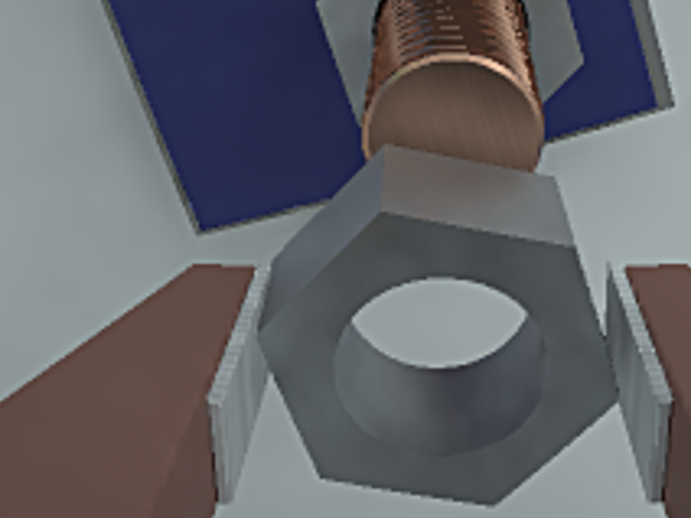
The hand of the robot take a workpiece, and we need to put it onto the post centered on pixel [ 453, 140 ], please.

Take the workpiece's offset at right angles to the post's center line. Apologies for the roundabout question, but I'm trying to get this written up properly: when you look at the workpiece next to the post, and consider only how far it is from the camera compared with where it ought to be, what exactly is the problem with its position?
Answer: It's too far from the camera

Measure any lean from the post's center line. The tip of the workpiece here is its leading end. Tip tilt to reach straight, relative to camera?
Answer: 2° toward the camera.

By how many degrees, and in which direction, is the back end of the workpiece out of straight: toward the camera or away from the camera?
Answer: 2°, toward the camera

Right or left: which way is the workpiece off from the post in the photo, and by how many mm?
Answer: Left, 1 mm
